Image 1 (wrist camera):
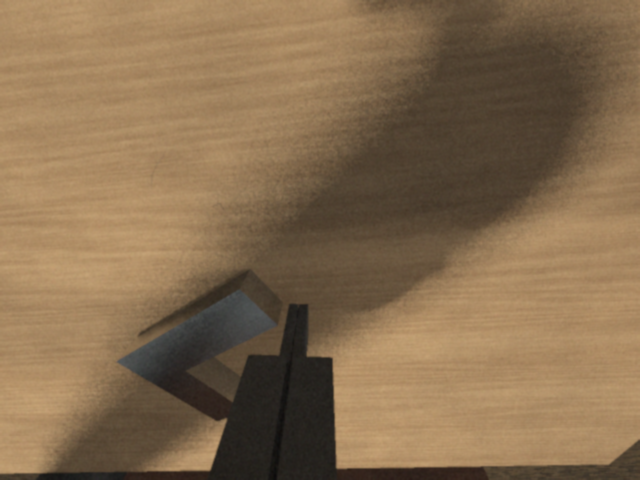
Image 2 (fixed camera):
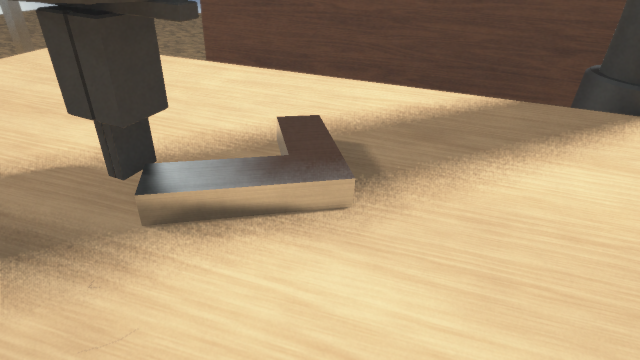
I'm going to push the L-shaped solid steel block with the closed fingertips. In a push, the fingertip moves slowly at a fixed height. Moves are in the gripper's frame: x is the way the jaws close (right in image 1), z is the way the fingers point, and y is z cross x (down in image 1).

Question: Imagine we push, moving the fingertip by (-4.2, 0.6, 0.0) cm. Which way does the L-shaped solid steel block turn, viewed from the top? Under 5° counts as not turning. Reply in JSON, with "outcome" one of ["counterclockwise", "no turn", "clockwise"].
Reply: {"outcome": "counterclockwise"}

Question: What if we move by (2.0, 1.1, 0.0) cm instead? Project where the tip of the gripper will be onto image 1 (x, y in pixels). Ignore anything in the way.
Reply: (335, 335)

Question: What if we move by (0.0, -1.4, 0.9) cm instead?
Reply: (300, 286)
